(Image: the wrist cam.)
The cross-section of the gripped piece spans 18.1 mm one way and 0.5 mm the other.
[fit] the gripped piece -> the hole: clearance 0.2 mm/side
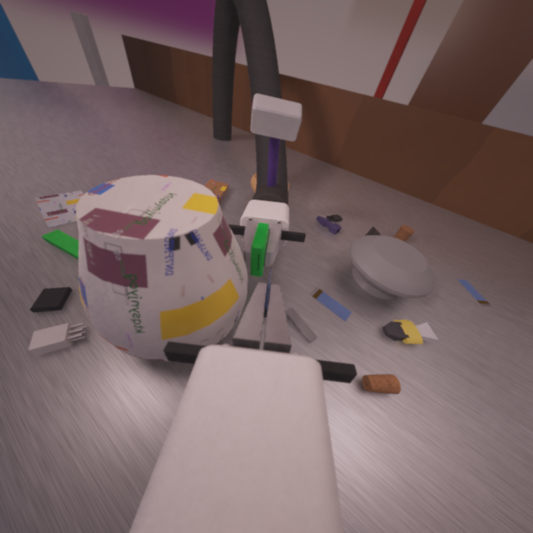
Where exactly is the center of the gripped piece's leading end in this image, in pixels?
(270, 269)
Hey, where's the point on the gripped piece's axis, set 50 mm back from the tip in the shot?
(265, 313)
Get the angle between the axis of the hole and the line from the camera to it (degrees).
36 degrees
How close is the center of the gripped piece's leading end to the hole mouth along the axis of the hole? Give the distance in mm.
12 mm
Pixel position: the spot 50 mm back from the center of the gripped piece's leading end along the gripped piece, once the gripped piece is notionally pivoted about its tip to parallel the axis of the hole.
(265, 313)
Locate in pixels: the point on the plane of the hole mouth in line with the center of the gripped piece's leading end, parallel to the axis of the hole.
(271, 261)
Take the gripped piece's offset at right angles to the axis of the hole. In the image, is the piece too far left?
No
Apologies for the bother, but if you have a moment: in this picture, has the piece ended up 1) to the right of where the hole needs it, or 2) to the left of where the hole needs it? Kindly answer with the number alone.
1
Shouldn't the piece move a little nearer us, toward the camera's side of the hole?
No
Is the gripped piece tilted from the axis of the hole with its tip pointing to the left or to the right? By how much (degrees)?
0 degrees
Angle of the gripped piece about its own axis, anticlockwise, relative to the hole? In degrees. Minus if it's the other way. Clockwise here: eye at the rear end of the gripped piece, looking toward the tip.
-1
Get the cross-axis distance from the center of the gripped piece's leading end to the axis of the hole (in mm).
13 mm
